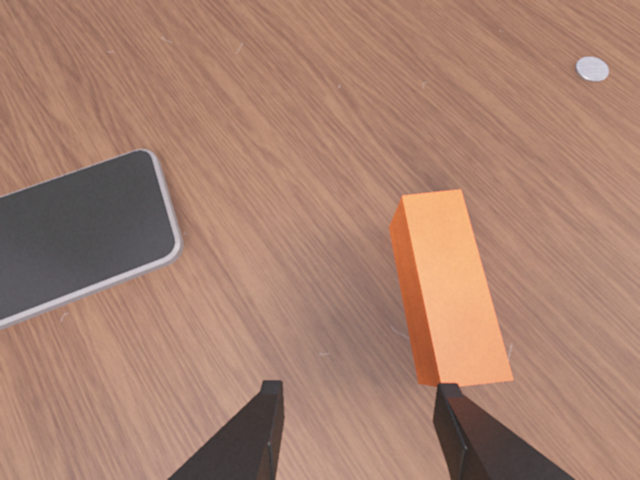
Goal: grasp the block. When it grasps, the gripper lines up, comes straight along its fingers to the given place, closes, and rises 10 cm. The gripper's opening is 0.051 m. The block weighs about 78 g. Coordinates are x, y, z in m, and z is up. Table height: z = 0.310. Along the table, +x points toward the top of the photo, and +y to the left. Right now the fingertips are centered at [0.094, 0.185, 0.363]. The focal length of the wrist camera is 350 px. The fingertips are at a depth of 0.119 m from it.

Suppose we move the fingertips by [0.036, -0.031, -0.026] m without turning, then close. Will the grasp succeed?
No.
